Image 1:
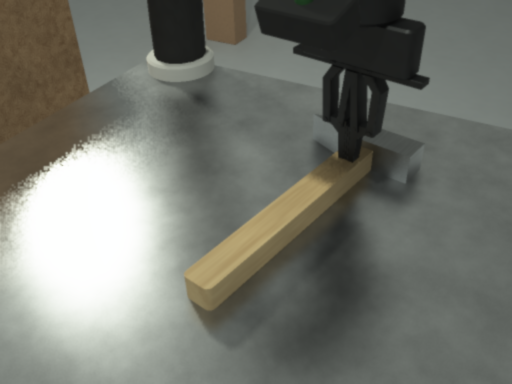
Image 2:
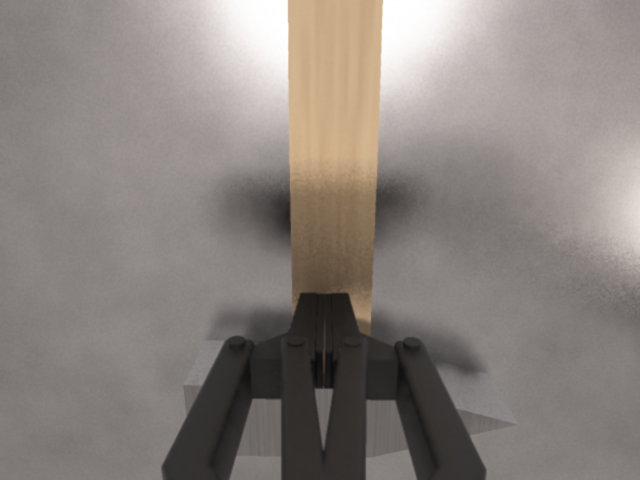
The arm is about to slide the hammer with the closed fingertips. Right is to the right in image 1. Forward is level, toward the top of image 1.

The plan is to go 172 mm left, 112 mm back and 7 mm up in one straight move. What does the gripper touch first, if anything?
Nothing
